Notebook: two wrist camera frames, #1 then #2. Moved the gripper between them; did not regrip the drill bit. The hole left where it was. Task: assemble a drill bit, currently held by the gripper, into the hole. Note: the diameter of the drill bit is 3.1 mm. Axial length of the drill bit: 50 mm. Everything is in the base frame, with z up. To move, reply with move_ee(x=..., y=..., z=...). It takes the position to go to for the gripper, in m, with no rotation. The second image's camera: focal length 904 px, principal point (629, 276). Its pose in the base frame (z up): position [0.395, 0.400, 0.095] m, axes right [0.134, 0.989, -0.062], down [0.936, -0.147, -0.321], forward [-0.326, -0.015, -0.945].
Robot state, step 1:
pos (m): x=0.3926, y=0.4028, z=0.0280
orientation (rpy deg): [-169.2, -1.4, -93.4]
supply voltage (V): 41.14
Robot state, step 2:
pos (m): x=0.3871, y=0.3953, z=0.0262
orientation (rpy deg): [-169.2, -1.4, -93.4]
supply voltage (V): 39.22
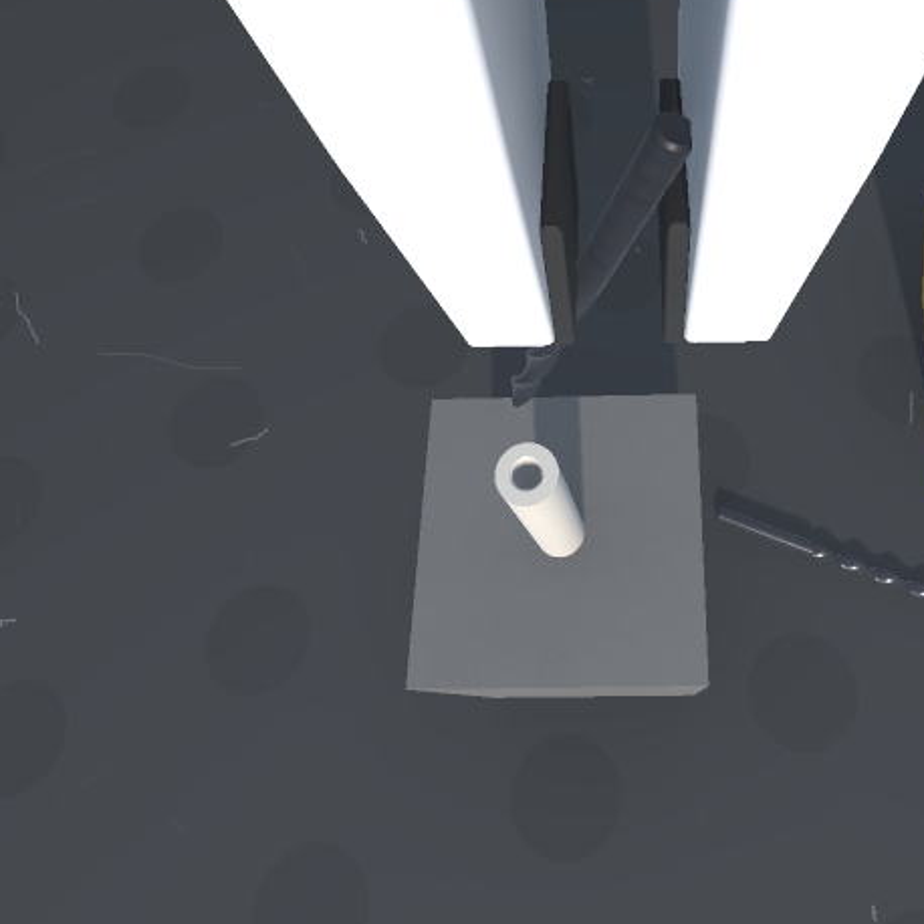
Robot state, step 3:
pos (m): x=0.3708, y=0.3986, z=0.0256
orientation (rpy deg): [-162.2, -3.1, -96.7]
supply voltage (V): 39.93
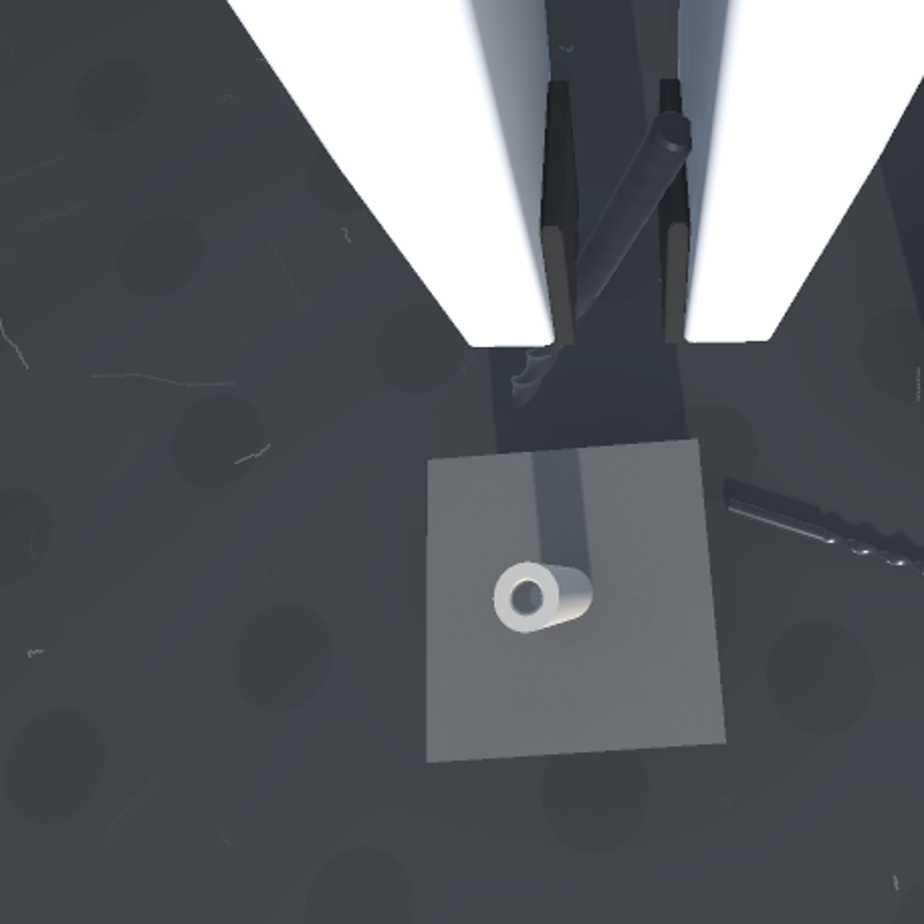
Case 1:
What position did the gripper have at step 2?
x=0.3871, y=0.3953, z=0.0262
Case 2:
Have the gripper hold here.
move_ee(x=0.3708, y=0.3986, z=0.0256)
